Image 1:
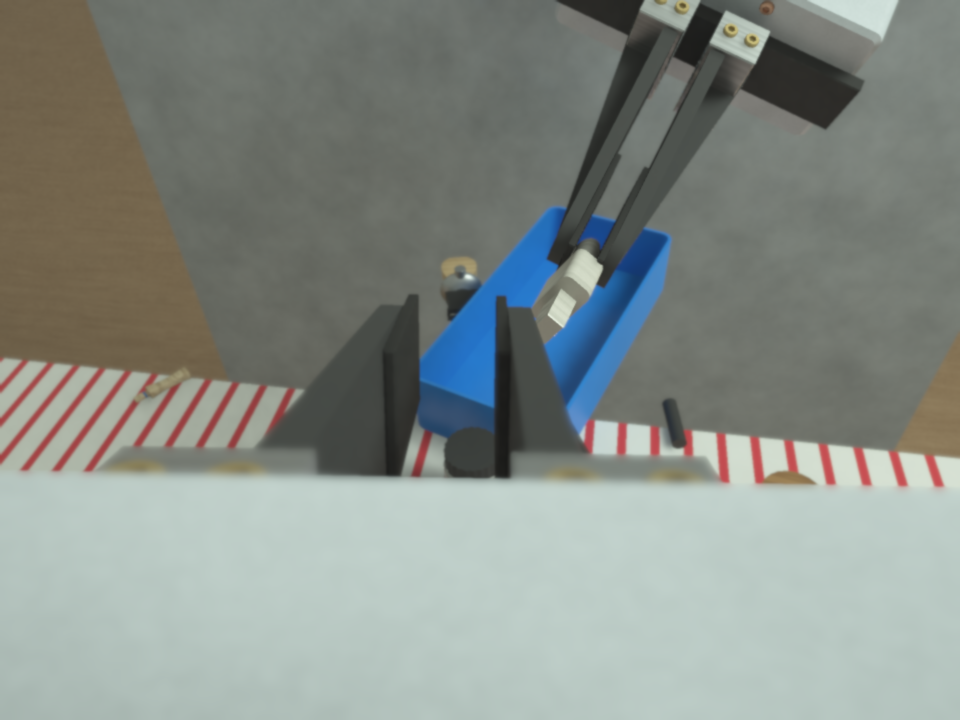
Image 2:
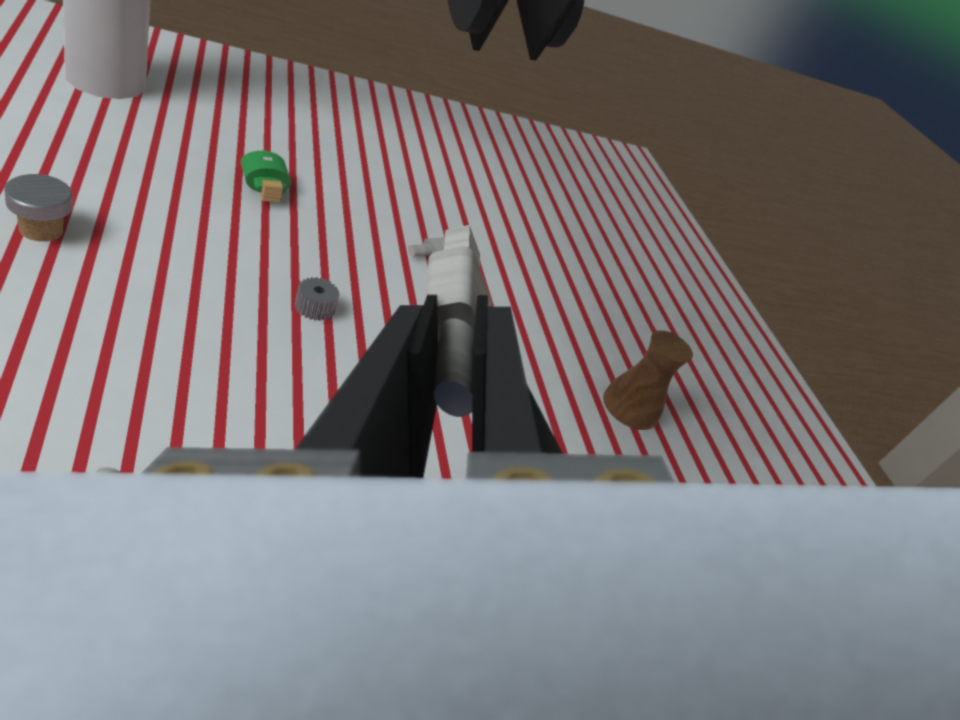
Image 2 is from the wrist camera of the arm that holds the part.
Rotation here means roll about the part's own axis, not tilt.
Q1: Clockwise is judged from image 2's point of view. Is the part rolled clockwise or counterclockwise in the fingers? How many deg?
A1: 16° counterclockwise
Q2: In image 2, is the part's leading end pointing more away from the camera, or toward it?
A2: Away
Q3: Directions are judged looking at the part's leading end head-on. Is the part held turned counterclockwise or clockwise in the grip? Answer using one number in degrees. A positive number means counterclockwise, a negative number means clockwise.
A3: -16
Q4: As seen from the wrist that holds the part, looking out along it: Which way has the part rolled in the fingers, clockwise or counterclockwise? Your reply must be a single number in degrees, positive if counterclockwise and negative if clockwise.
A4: 16
